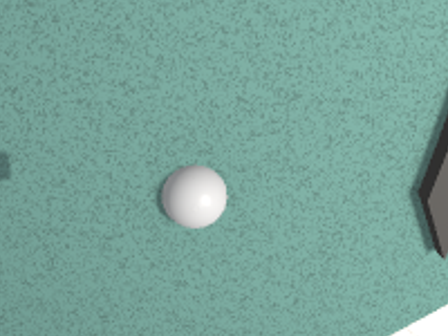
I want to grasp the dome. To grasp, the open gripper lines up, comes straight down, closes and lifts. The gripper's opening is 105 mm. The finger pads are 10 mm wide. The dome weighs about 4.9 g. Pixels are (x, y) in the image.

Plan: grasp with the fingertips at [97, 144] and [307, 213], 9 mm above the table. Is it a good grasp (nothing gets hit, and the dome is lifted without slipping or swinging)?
No.
